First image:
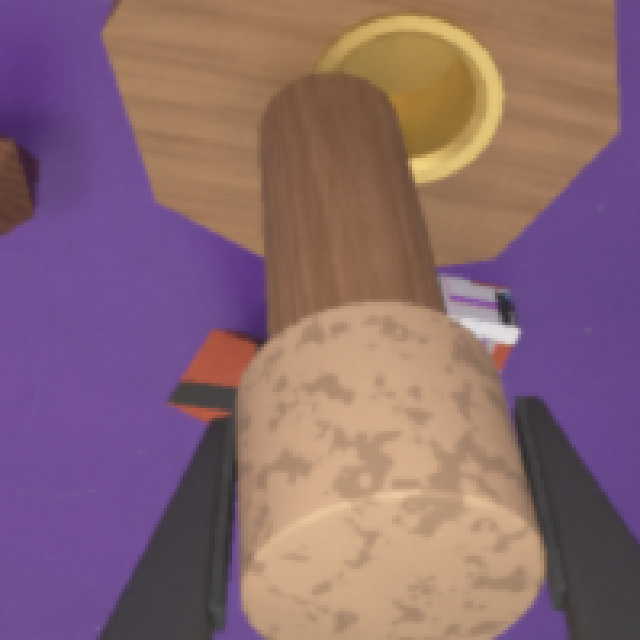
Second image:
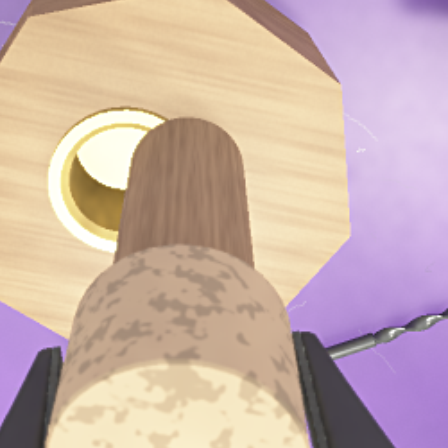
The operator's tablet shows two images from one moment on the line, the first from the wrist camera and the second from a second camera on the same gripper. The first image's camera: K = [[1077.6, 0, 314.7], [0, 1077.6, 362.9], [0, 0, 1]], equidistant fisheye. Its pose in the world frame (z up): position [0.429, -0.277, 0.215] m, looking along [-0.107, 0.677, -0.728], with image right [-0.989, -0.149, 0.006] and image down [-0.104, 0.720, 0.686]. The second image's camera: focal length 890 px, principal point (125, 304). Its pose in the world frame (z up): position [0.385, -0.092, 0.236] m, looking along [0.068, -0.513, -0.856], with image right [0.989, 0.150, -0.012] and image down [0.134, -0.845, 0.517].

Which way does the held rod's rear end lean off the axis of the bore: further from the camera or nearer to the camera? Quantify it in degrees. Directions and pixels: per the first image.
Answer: 0°
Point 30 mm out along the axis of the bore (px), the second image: (123, 241)
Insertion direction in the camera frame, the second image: [0.01, -0.52, 0.86]
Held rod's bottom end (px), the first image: (329, 134)
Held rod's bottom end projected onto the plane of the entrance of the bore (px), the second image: (185, 166)
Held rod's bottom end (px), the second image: (186, 172)
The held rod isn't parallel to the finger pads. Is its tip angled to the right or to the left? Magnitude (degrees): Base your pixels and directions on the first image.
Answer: Left, 3°
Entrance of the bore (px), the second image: (124, 184)
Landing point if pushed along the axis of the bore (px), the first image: (329, 125)
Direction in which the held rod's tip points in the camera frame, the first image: [-0.07, -0.68, 0.73]
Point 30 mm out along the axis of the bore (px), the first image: (419, 191)
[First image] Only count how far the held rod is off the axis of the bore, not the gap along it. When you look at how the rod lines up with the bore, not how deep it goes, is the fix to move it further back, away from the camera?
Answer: No
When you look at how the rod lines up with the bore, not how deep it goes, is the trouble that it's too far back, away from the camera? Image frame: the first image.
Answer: Yes
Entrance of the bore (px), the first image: (405, 104)
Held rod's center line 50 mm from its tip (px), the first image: (354, 301)
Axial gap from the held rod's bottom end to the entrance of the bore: 3.3 mm
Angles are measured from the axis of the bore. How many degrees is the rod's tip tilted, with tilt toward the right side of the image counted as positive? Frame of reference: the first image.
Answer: -3°
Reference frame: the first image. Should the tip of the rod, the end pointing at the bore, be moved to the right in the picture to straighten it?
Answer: Yes
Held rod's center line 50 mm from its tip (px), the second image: (183, 275)
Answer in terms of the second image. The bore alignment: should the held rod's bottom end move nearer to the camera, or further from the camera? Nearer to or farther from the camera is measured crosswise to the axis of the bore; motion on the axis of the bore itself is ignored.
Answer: Further
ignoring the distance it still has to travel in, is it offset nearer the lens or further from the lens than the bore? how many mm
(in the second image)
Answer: nearer the lens, 4.0 mm
